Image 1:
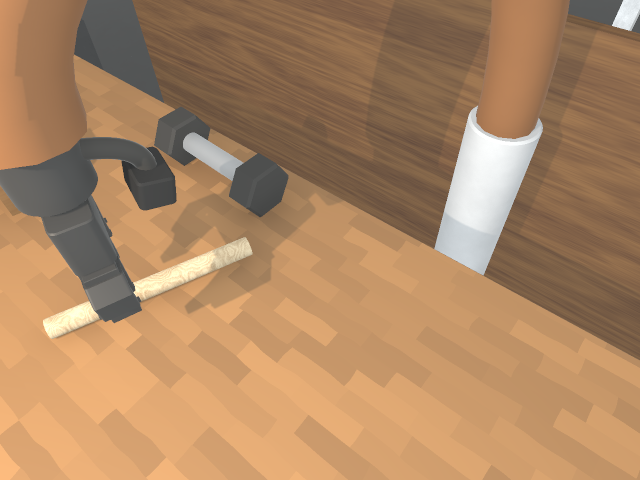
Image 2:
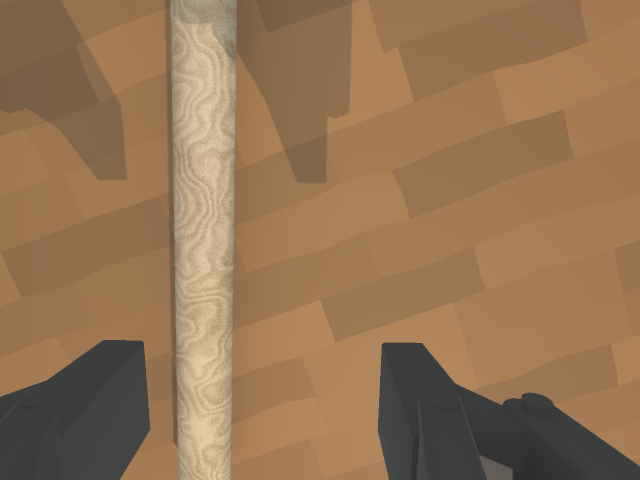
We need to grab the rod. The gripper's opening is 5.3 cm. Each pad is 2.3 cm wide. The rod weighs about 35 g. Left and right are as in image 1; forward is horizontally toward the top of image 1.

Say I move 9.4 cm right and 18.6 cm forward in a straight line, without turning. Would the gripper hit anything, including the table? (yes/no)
no
